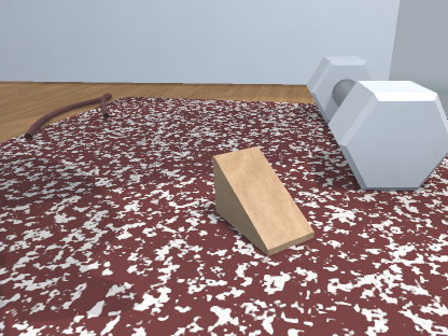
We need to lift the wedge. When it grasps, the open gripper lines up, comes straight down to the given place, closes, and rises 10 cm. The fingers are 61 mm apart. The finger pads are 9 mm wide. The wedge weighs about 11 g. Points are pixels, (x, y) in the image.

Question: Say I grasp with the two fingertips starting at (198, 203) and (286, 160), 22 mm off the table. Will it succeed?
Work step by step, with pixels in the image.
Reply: Way in: clear.
The fingers overlap it by 4 mm from their tips.
They meet a corner or a slope.
That's too steep for friction to hold.
Answer: No
